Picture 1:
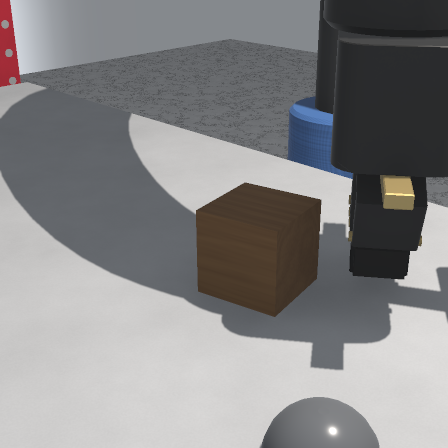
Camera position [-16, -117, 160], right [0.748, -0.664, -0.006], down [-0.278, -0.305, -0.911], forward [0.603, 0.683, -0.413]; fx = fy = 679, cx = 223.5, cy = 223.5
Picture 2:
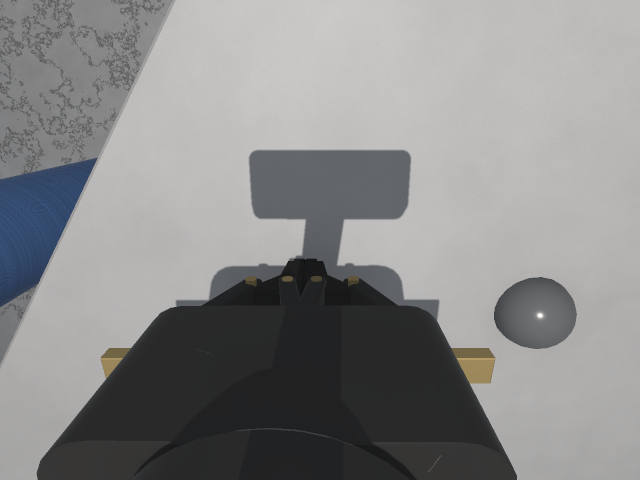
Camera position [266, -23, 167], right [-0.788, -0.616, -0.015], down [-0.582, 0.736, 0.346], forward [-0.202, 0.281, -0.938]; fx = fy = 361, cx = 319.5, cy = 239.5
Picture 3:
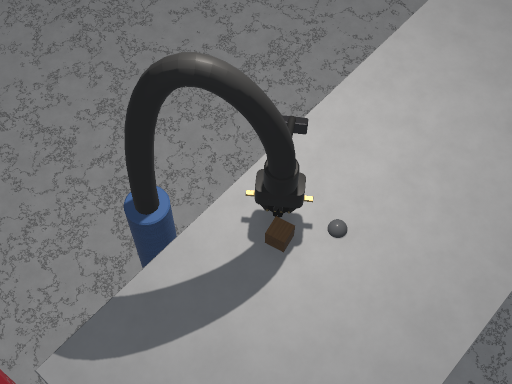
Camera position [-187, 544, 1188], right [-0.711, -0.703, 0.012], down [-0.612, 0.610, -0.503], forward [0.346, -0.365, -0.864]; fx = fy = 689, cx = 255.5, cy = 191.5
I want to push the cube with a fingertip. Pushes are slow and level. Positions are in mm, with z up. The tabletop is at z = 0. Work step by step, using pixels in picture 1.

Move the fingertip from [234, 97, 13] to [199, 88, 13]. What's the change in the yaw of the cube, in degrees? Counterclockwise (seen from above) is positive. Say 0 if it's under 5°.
Center of mass: [259, 246]
Path: [310, 221] to [276, 247]
The line of the push goes through the center of mass.
That leaves almost no lever to turn it.
Answer: 0
